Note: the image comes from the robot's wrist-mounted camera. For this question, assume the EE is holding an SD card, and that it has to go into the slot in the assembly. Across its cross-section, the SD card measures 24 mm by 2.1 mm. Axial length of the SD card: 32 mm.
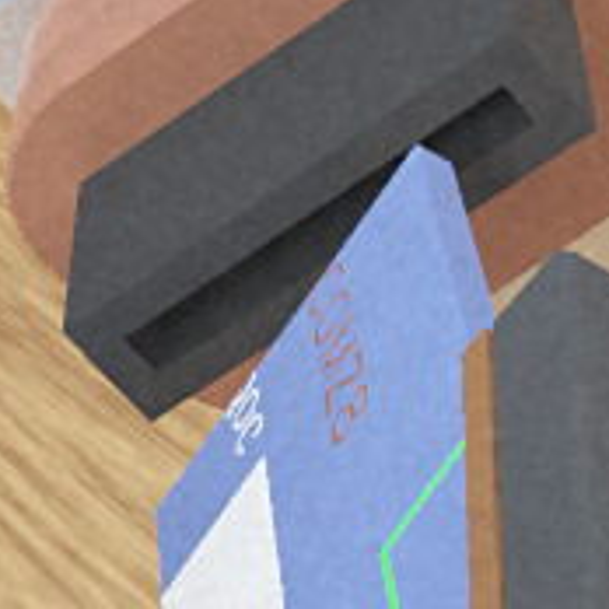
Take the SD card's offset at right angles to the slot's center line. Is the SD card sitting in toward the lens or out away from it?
out
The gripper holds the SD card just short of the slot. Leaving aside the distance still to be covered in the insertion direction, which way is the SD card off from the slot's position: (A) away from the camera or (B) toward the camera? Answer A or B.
A
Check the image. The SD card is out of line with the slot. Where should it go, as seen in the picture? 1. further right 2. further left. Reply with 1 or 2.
1
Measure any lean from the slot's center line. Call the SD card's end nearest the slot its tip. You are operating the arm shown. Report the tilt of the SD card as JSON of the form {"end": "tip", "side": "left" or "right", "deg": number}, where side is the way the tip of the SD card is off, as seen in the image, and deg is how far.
{"end": "tip", "side": "left", "deg": 5}
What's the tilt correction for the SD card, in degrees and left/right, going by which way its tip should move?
5° right
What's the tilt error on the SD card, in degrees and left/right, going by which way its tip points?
5° left
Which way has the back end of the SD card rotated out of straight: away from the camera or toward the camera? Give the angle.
Toward the camera, 5°
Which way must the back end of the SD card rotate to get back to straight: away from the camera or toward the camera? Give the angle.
Away from the camera, 5°
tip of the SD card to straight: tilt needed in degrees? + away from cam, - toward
-5°
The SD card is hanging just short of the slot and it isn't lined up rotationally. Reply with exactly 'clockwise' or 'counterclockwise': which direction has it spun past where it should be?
counterclockwise
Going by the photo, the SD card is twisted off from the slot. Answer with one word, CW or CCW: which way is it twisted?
CCW
